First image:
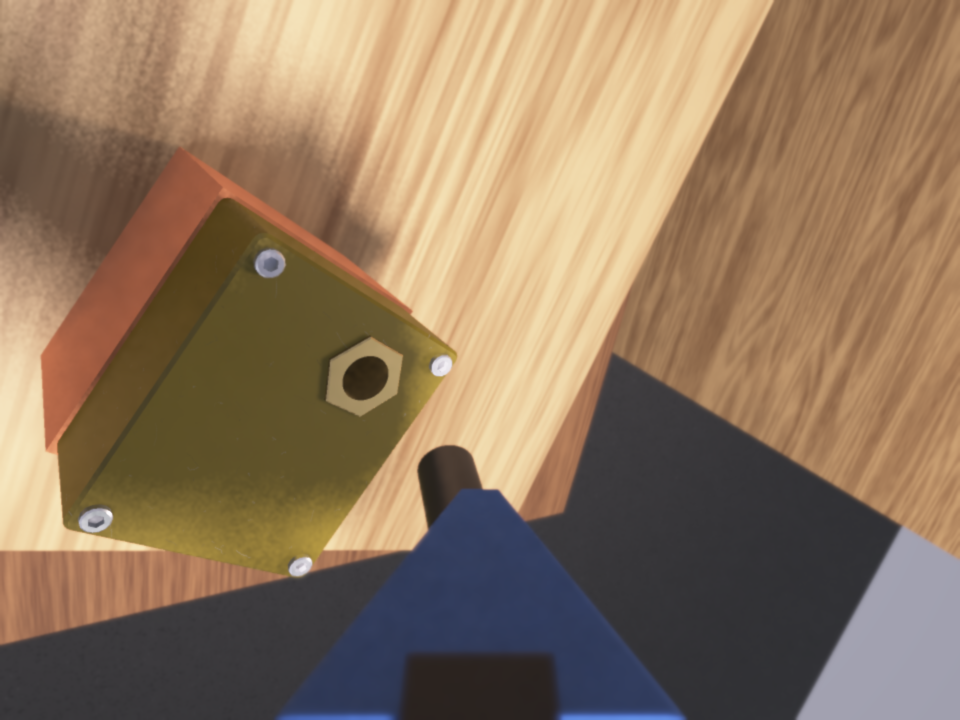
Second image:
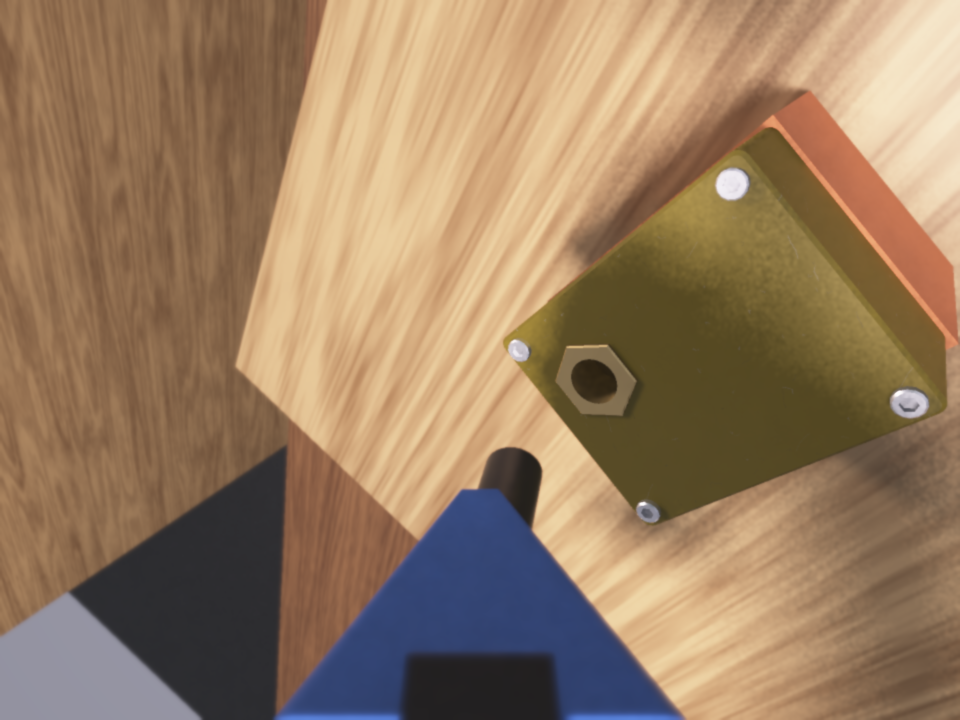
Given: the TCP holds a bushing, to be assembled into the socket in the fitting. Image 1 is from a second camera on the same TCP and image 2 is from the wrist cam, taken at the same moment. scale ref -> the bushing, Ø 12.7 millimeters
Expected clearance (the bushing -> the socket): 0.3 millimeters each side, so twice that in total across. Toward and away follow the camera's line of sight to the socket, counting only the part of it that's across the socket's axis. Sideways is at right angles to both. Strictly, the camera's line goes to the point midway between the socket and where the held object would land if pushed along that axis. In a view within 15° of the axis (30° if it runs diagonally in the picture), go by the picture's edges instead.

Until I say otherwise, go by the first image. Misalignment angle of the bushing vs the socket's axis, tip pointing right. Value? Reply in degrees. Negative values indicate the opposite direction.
18

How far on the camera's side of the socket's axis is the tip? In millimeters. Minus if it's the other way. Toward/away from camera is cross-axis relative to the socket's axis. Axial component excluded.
0.1
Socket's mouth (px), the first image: (365, 378)
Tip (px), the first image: (446, 468)
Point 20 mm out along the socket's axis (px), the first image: (398, 414)
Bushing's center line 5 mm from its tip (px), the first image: (449, 483)
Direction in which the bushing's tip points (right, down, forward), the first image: [-0.20, -0.49, 0.85]
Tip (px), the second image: (513, 470)
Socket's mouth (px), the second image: (593, 381)
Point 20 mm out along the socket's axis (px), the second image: (561, 416)
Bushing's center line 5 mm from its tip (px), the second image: (510, 485)
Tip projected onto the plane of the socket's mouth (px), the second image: (594, 382)
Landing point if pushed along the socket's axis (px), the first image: (365, 378)
